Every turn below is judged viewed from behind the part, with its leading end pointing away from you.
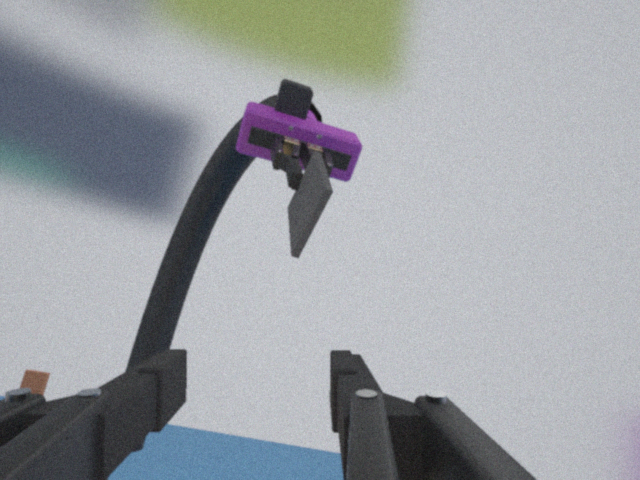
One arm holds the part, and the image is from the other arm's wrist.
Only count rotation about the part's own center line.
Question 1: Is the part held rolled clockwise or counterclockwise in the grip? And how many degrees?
7.8° counterclockwise
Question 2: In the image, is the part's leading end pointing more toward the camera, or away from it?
Toward
